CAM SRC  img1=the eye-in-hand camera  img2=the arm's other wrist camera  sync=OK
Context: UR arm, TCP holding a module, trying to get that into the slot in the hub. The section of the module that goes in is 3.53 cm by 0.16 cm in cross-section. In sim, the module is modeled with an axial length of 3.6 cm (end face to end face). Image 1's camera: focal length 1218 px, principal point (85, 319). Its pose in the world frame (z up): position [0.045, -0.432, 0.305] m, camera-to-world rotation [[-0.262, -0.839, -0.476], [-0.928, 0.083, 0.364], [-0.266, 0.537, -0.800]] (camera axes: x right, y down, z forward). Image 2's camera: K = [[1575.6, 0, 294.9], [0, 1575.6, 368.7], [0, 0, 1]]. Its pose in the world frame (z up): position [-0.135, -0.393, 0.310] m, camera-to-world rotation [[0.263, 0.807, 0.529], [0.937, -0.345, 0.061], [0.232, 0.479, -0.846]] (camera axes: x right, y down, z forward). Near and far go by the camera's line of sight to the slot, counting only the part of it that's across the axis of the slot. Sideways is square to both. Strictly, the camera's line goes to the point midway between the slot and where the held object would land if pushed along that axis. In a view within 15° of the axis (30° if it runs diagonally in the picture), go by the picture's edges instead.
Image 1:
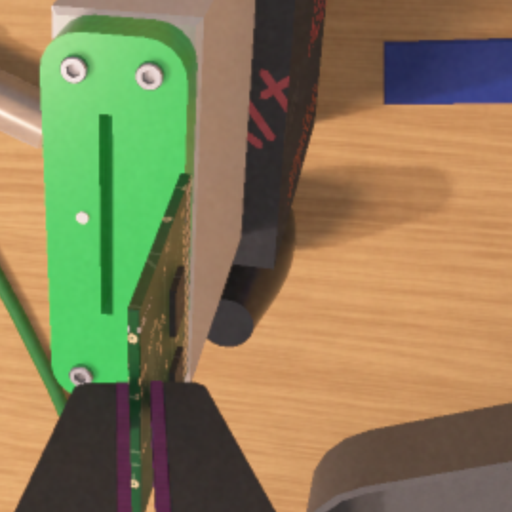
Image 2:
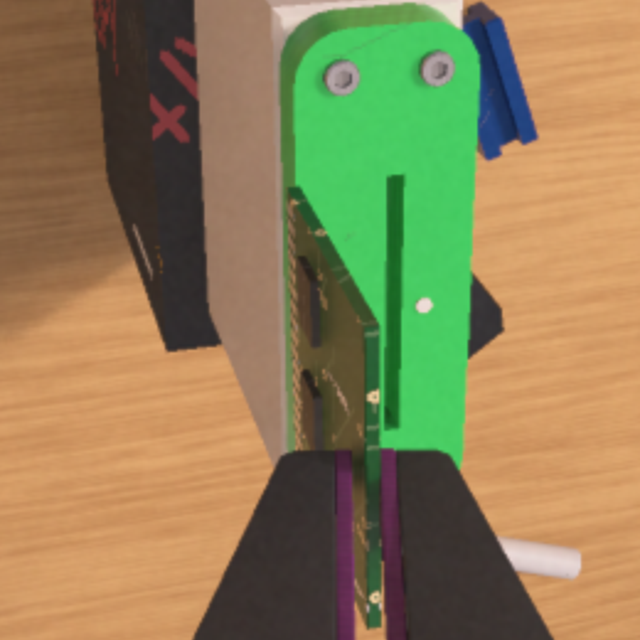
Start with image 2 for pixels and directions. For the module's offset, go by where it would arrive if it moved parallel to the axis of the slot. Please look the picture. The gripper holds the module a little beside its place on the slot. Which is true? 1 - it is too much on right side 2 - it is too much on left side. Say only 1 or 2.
2
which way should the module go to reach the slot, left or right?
right
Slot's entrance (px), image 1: (106, 219)
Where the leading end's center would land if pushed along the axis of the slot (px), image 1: (194, 250)
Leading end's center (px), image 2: (297, 325)
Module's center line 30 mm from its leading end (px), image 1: (143, 396)
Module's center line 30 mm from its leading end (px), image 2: (359, 456)
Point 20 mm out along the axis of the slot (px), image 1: (71, 284)
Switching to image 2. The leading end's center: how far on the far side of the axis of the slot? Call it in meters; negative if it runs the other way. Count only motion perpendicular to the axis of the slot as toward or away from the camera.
-0.010
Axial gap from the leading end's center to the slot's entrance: 0.008 m
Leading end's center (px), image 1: (184, 276)
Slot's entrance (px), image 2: (393, 308)
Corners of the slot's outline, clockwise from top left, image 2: (387, 175), (404, 173), (399, 428), (383, 431)
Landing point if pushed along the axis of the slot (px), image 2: (282, 295)
